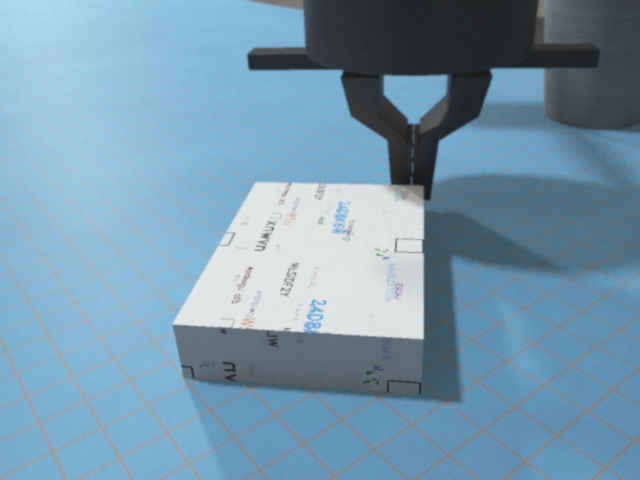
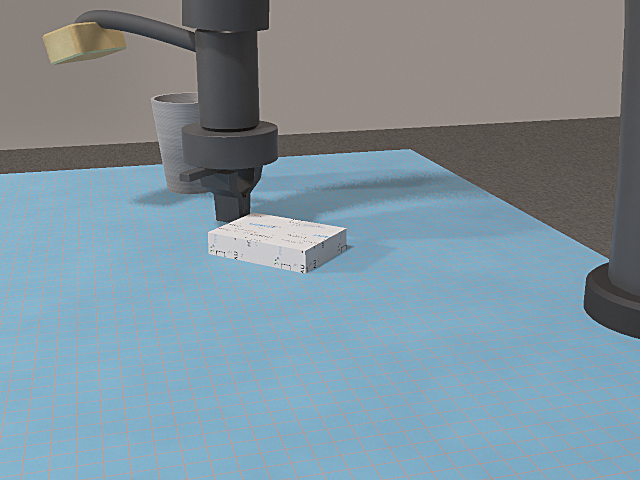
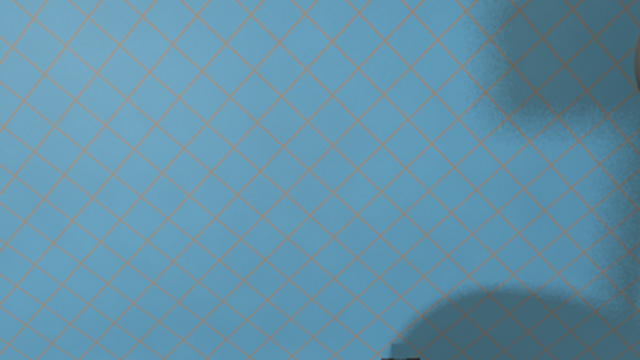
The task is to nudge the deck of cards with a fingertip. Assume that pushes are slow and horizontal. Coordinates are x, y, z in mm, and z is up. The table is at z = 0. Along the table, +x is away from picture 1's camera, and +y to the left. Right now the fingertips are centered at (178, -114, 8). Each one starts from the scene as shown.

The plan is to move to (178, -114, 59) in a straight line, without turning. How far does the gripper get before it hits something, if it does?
All the way

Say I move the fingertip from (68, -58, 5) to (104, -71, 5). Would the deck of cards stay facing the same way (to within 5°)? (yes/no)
yes

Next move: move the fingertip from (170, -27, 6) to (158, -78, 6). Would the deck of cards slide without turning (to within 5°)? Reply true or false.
false

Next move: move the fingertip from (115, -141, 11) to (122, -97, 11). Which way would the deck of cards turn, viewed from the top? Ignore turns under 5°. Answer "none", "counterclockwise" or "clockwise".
none

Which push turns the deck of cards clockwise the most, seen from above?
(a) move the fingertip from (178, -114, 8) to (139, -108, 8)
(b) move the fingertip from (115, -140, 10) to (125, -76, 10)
(a)

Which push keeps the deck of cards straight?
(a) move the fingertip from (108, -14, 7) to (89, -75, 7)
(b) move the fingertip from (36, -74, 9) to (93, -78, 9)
(b)
